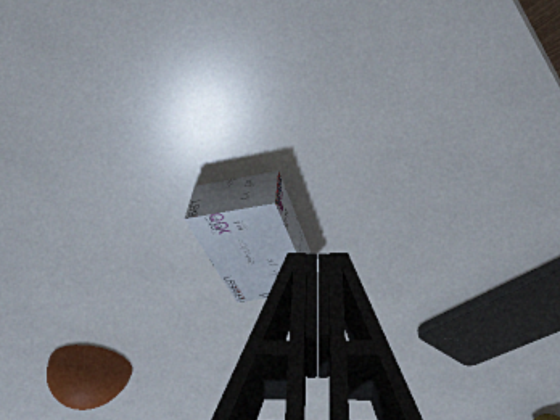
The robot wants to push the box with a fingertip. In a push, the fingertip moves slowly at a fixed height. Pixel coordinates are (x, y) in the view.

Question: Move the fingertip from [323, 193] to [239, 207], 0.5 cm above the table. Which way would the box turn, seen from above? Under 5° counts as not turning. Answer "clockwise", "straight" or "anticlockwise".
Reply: anticlockwise

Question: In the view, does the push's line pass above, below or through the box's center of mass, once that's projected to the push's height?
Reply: Above it

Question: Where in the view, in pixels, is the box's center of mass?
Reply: [256, 241]

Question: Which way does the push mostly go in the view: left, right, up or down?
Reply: left
